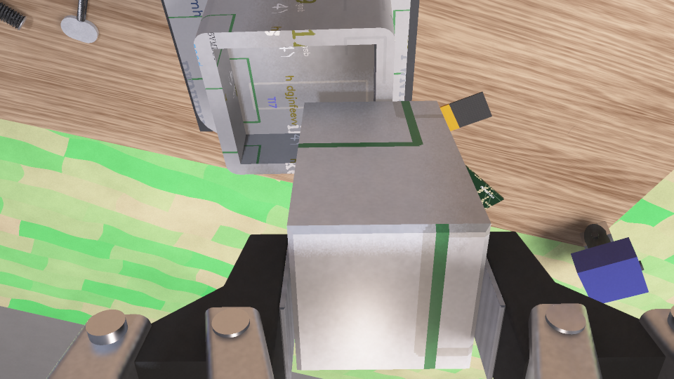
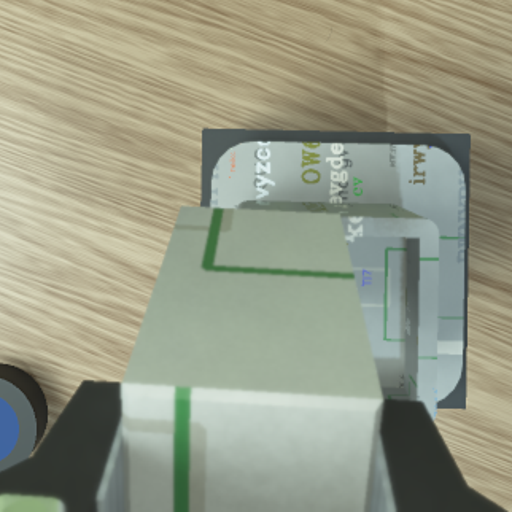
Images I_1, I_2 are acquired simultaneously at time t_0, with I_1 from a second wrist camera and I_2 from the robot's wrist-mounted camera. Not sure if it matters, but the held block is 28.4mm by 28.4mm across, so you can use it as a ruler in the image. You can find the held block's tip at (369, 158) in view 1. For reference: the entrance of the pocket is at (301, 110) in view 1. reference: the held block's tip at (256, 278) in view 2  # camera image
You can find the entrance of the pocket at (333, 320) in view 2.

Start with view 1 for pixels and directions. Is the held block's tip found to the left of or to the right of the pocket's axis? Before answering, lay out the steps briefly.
Tip at (369, 158), pocket at (301, 110)
Gap along the axis ≈ 6.5 mm
Pushed straight in, it lands at (368, 139)
Its miss has a component of 67.6 px to the right
Scale that way ≈ 4.32 px/mm
Offset = 67.6 / 4.32 = 15.6 mm
Answer: Right
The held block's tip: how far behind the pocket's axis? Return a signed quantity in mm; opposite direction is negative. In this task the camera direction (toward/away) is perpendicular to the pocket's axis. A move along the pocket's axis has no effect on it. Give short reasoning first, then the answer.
View 1: tip at (369, 158), pocket at (301, 110)
View 2: tip at (256, 278), pocket at (333, 320)
Let g be the gap along the axis, d the offset away from view 1's camera, and s the offset to the right in view 1
s ≈ 15.6 mm
In view 1 it looks 9.5 mm out along the axis: 0.64 g + 0.76 d - 0.07 s = 9.5
In view 2 it looks -12.4 mm out along the axis: 0.29 g - 0.84 d - 0.45 s = -12.4
Solving: g = 6.3 mm, d = 8.6 mm
Answer: 8.6
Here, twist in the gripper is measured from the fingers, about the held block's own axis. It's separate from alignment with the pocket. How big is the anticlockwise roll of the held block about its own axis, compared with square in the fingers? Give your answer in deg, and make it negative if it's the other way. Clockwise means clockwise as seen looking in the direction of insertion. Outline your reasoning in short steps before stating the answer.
Across its tip, its midline runs from (311, 159) to (427, 158)
Square in the fingers, that would run from (311, 159) to (427, 158)
So it's rolled about 0°
Answer: 0
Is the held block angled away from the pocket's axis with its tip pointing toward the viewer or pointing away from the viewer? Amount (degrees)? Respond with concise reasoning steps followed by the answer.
Tip at (369, 158)
30 mm back along its center line: (377, 232)
If it were straight, that would be at (373, 268)
The difference has a component of 29.5 px toward the viewer
At about 3.17 px/mm, that's 29.5 / 3.17 = 9.3 mm
Its back end leans asin(9.3 / 30) = 18° that way, so its tip points away from the viewer
Answer: 18° away
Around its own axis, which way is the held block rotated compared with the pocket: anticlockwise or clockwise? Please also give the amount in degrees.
1° clockwise
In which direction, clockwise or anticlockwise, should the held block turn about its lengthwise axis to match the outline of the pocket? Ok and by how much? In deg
1° anticlockwise
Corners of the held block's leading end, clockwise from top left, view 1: (308, 104), (431, 103), (423, 207), (313, 209)
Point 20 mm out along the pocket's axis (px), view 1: (296, 174)
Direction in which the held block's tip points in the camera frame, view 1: [0.00, -0.49, 0.87]
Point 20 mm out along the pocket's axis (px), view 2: (347, 354)
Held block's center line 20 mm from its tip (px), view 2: (253, 342)
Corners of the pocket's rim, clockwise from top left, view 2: (249, 233), (420, 237), (417, 409), (246, 404)
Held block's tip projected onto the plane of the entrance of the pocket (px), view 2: (256, 271)
